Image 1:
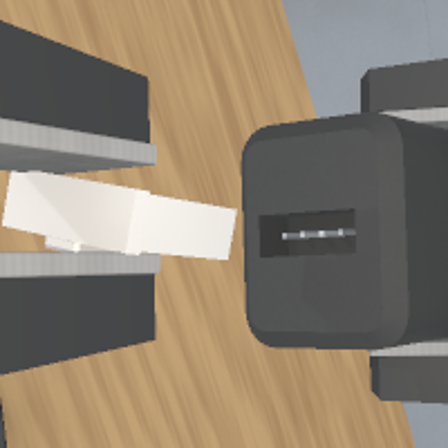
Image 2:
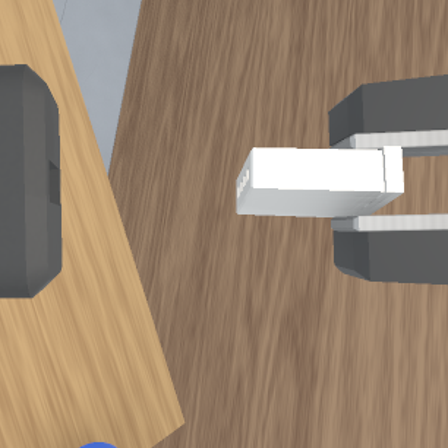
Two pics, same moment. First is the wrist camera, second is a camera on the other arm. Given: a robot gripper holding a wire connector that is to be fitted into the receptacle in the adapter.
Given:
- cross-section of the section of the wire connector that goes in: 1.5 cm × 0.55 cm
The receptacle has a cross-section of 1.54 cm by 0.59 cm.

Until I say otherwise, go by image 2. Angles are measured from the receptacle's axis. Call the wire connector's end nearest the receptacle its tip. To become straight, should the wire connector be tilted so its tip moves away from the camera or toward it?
It should be tilted so its tip moves toward the camera.
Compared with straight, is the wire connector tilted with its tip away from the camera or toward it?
It's tilted with its tip away from the camera.
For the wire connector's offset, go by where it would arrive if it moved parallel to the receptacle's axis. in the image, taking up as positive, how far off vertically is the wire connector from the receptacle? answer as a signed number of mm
-1 mm
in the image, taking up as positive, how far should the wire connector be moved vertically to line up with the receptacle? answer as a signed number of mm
+1 mm
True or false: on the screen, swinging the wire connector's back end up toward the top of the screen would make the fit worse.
False
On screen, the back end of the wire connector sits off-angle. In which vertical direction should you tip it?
Up
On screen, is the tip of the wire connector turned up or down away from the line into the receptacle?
up
